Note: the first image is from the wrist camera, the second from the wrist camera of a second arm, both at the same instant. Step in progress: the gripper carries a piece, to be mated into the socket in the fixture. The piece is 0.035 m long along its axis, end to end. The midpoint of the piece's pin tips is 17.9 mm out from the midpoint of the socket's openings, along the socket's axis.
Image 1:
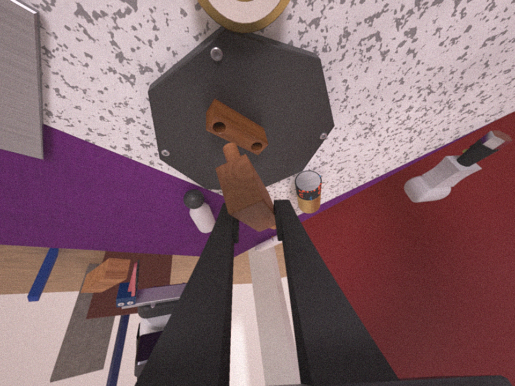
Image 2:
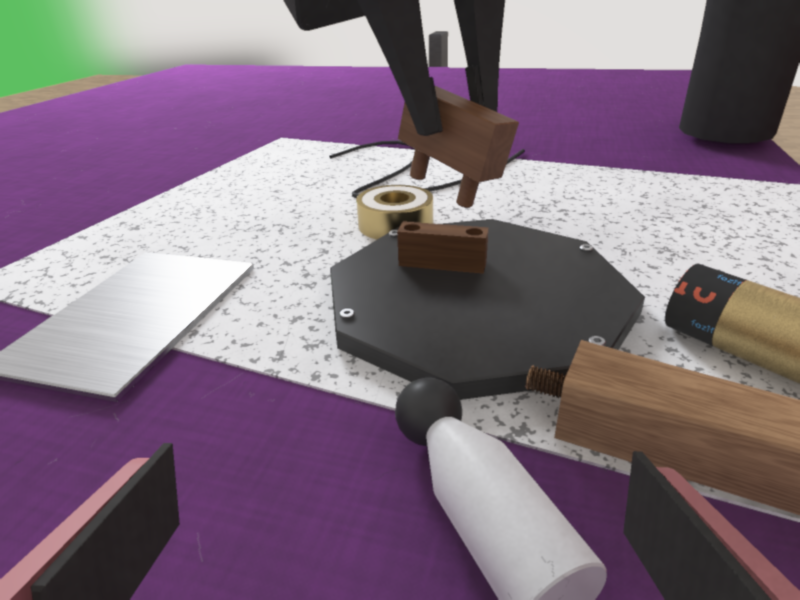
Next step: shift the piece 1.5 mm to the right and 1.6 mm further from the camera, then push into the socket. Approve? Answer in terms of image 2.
No. Tilt the piece's tail end 13° to the left, pivoting on its leading end. Turn it 33° anticlockwise, as seen from its tail end. Then make that move, and slide it straight in.
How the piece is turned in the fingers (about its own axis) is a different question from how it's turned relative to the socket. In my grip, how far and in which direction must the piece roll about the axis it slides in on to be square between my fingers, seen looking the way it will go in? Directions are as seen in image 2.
15° clockwise
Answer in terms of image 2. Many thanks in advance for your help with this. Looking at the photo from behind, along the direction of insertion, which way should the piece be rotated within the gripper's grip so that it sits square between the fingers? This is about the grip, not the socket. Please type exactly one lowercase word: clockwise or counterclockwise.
clockwise
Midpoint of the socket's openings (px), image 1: [239, 138]
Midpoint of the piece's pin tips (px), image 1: [239, 160]
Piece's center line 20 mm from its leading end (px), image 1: [250, 192]
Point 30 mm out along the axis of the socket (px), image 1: [245, 176]
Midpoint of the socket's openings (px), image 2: [442, 229]
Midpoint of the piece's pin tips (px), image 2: [439, 190]
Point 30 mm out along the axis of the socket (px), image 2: [443, 160]
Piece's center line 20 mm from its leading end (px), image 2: [451, 142]
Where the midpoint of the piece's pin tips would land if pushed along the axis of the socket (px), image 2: [439, 231]
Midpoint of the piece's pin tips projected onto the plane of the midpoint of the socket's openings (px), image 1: [236, 139]
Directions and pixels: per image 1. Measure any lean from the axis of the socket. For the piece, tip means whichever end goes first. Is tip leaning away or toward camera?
toward
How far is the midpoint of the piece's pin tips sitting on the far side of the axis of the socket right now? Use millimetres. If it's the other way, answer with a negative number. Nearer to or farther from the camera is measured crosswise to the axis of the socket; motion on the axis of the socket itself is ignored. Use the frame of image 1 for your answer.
0.6
